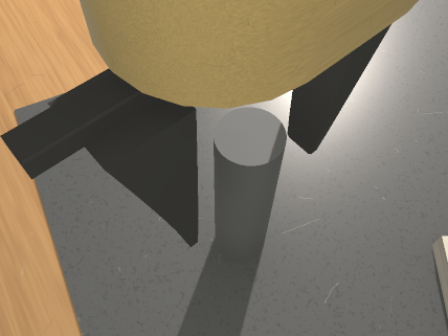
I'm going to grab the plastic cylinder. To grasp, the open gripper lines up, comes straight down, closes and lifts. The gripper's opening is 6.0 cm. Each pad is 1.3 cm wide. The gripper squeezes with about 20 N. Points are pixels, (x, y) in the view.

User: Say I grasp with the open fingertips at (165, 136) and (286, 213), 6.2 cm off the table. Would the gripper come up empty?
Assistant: No
